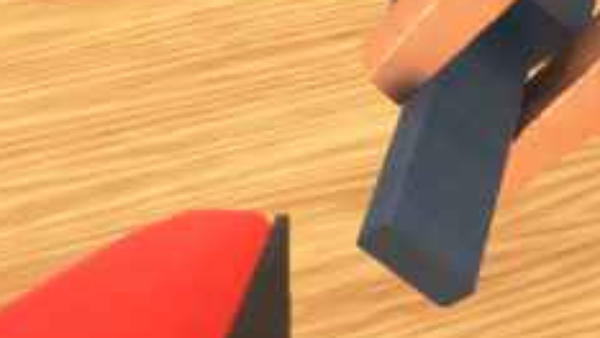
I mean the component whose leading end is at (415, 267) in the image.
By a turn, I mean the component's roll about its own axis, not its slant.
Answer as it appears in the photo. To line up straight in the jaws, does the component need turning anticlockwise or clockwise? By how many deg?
Clockwise, 6°

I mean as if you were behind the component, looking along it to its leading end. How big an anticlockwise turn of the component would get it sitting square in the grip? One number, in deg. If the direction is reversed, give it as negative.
+6
